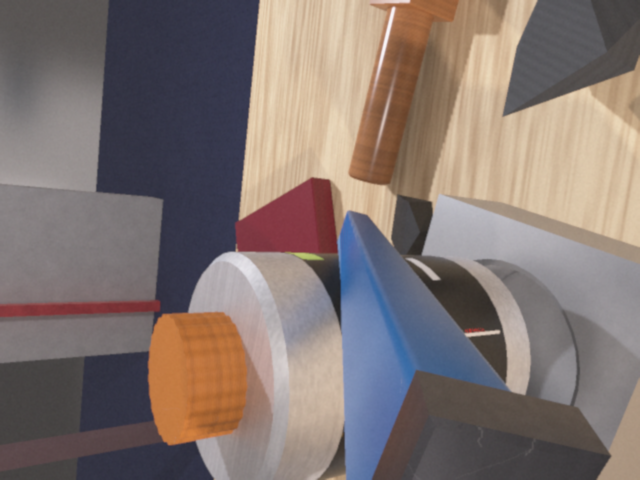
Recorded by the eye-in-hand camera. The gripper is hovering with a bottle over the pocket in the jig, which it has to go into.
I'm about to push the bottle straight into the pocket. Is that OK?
Not yet. Tilt the bottle's back end 2 degrees toward the camera, pivoting on its leading end. Shift the bottle 3.8 mm down in the image and 3.5 mm away from the camera. Then slide it straight in.

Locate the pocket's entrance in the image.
x=486, y=354

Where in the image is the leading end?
x=456, y=345

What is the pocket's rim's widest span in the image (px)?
186

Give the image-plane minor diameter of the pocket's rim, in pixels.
147

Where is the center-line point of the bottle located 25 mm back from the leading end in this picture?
x=391, y=352

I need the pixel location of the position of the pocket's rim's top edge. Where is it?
x=470, y=267

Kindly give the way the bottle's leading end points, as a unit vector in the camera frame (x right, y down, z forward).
[0.83, 0.02, 0.55]

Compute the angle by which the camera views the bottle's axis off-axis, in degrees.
43
